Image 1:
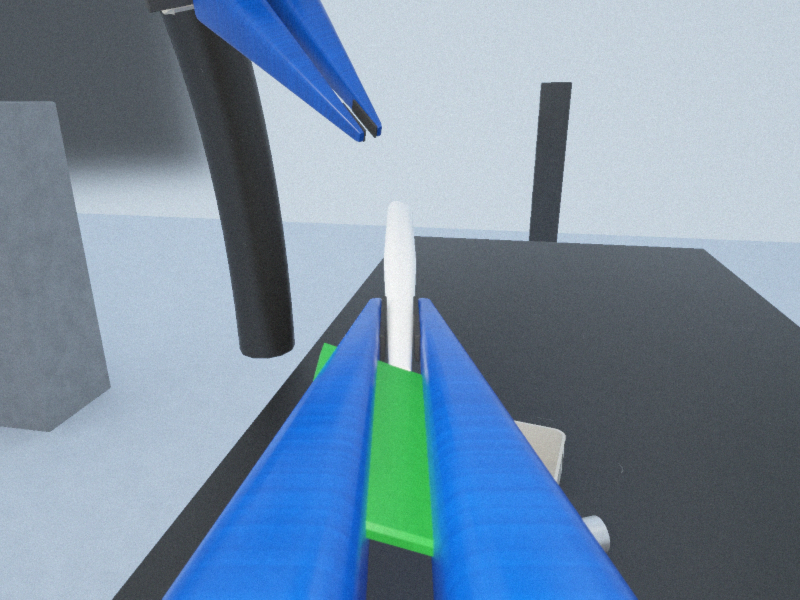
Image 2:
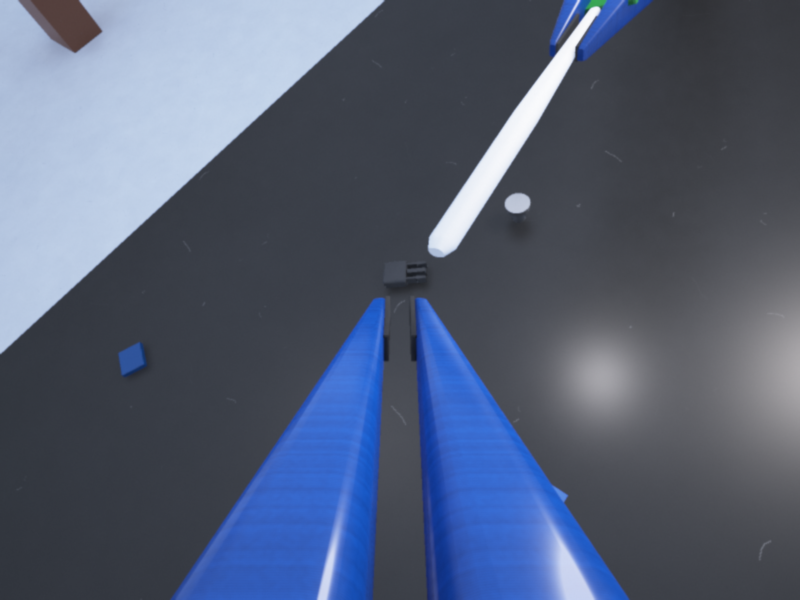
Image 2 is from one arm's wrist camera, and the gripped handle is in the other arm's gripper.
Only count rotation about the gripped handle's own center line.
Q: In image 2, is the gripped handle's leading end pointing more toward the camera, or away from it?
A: Toward
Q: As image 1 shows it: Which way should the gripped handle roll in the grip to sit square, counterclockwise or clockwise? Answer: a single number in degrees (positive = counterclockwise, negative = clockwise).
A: 21
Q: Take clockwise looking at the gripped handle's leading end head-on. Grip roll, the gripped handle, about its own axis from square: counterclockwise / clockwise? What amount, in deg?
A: Counterclockwise, 21 degrees
